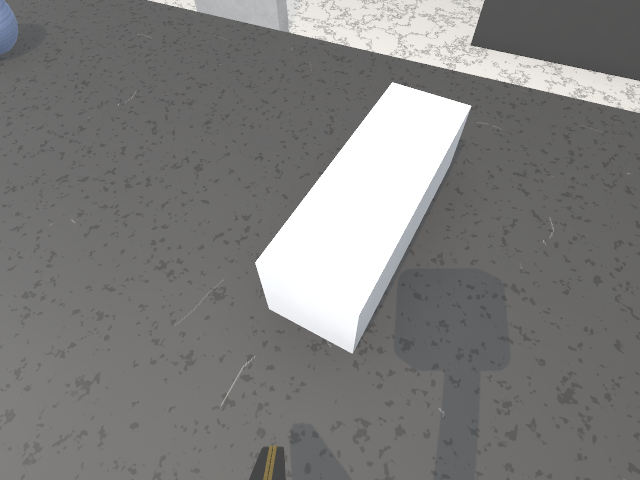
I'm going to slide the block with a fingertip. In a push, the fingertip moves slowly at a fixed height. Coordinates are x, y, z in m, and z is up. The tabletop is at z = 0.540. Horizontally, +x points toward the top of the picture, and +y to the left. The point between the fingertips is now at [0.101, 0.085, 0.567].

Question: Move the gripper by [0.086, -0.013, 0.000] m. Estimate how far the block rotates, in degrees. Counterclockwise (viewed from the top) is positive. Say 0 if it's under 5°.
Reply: -8

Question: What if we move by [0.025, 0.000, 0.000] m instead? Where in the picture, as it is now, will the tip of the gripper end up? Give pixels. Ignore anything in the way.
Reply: [277, 381]

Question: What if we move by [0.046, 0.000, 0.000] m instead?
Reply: [281, 328]

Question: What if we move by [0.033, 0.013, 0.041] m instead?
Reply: [226, 321]
